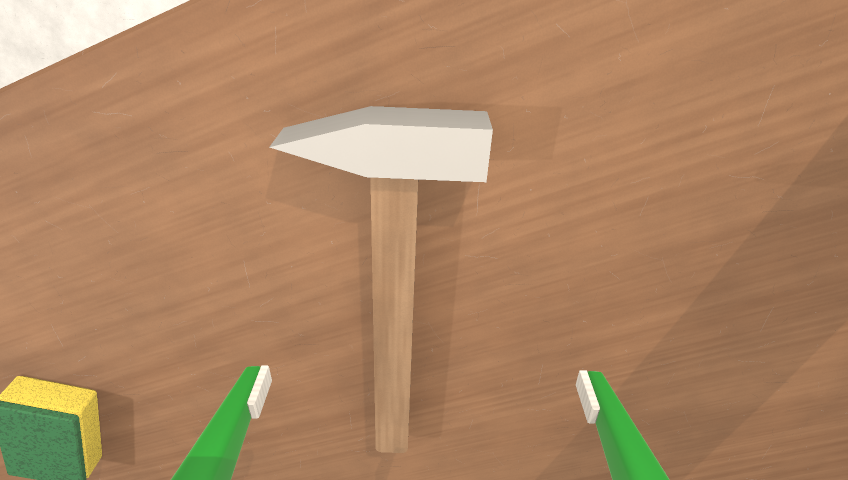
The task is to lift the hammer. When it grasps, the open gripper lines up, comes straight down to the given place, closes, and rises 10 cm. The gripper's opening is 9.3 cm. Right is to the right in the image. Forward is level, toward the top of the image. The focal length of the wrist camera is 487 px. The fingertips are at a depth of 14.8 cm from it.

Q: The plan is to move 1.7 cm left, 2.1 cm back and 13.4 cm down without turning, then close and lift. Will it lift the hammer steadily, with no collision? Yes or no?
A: Yes

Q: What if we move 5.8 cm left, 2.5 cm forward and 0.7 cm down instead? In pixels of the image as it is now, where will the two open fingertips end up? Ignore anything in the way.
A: [63, 290] and [384, 294]

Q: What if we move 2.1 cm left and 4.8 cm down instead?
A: [251, 277] and [492, 280]

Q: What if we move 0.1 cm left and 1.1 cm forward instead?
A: [262, 345] and [581, 350]
